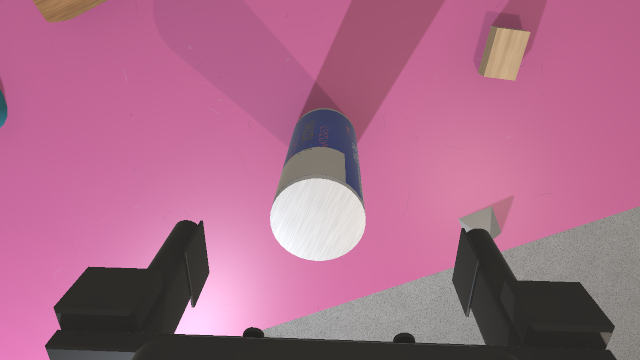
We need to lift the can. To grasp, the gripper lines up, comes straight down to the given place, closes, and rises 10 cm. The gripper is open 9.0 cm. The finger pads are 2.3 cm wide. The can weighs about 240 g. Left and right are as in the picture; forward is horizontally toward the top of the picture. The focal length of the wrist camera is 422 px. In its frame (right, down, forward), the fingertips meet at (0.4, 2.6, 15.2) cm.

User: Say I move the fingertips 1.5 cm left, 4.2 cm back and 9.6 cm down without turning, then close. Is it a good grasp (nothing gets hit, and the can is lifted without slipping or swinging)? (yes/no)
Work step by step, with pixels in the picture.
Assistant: Open fingertips: (234, 213) and (381, 217)
Their height above the table: 11.2 cm
Way in: clear.
The fingers overlap it by 2.2 cm from their tips.
Width at the pads: 5.3 cm
Once gripped, the pads press on it head-on.
Weight: about 240 g
Center of mass: (321, 171), 0.9 cm horizontally from the middle of where it's gripped
The pads can hold that.
Answer: yes

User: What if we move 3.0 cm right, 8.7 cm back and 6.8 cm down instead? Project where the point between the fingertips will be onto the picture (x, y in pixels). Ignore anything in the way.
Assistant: (382, 307)

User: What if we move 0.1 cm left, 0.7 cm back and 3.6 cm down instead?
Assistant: (328, 216)

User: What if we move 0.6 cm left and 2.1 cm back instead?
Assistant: (314, 296)

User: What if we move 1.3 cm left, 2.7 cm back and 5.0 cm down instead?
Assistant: (305, 237)
